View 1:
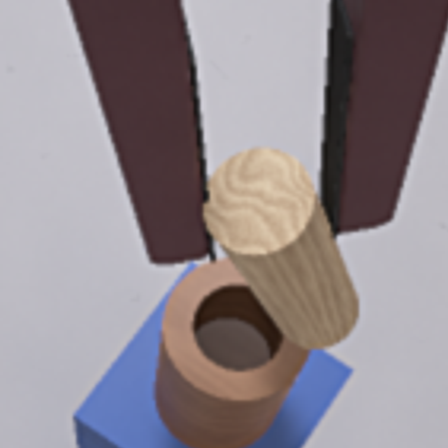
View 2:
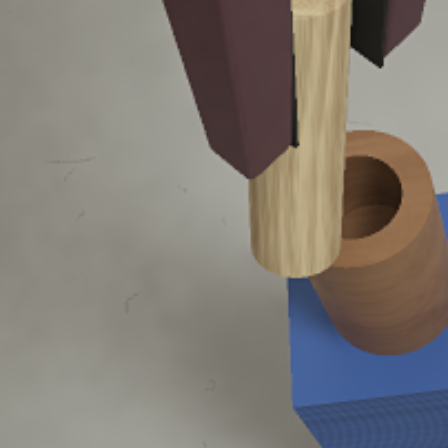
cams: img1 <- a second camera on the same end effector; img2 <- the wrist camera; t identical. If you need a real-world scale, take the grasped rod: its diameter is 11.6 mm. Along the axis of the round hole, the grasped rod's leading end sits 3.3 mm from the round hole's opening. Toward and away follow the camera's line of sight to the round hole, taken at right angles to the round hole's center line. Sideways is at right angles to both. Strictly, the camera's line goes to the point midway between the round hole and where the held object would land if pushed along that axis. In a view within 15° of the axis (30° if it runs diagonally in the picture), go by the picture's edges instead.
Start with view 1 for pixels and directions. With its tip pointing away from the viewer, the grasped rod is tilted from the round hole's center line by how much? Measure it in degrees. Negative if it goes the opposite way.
11
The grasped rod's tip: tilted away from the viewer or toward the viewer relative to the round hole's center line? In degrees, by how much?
away, 11°
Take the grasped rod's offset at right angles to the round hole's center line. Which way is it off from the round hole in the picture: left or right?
Right
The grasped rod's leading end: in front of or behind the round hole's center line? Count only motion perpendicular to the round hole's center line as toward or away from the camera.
behind
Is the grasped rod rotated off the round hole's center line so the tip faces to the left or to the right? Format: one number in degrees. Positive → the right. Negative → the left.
16
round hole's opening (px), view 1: (238, 327)
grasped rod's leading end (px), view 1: (317, 308)
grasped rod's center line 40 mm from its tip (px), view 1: (258, 201)
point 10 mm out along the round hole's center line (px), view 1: (247, 301)
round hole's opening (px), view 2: (354, 196)
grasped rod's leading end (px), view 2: (295, 243)
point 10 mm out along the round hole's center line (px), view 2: (340, 158)
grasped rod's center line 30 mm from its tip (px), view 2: (296, 61)
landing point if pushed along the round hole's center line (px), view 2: (301, 254)
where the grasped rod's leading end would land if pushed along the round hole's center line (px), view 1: (313, 316)
